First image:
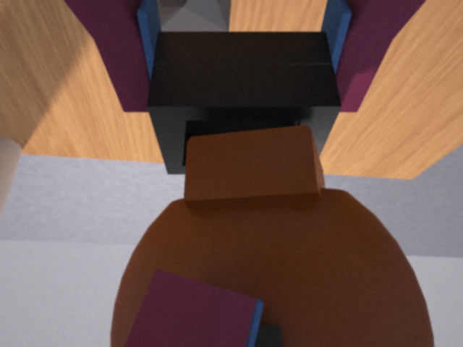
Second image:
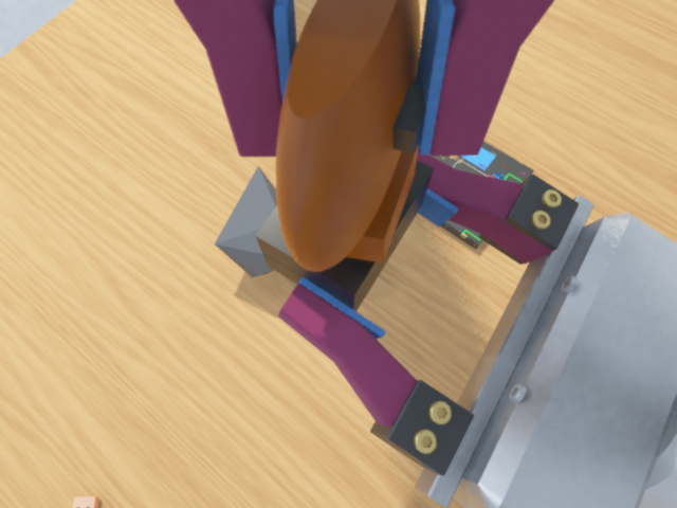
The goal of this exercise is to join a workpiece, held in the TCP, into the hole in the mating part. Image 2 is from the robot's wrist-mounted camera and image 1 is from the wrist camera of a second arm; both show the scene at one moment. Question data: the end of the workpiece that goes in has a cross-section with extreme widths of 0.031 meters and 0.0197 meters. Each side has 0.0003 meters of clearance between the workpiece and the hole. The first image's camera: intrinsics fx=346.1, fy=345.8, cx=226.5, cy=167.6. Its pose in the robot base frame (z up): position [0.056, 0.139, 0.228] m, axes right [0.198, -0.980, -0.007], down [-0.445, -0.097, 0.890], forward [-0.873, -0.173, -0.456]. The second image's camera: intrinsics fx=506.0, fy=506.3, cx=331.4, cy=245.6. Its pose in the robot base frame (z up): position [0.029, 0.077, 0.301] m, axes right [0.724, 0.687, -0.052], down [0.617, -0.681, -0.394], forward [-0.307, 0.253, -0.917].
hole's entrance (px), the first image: (241, 145)
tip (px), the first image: (253, 152)
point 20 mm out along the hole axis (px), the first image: (243, 221)
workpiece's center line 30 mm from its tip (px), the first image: (257, 292)
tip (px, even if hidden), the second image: (361, 209)
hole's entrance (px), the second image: (346, 201)
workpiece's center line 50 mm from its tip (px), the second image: (351, 58)
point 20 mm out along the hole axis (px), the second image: (347, 161)
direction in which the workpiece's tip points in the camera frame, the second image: [0.08, 0.41, 0.91]
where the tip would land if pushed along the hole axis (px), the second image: (360, 218)
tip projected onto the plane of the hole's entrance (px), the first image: (252, 132)

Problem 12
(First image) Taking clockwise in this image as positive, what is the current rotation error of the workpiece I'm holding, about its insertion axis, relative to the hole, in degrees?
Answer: -12°

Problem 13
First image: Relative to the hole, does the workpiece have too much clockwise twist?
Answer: No.

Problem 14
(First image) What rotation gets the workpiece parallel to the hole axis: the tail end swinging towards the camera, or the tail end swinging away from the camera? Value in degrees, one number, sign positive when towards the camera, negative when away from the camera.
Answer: 5

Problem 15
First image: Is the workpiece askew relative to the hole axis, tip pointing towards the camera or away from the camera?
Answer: towards

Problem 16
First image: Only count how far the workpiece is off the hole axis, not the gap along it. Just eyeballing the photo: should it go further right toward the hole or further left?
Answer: It should go further left.

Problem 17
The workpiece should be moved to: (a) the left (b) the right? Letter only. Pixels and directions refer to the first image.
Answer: a

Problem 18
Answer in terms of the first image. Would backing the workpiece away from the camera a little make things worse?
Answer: No

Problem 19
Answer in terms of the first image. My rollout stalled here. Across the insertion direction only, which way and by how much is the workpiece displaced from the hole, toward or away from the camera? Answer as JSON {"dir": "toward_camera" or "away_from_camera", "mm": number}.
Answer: {"dir": "toward_camera", "mm": 5.3}
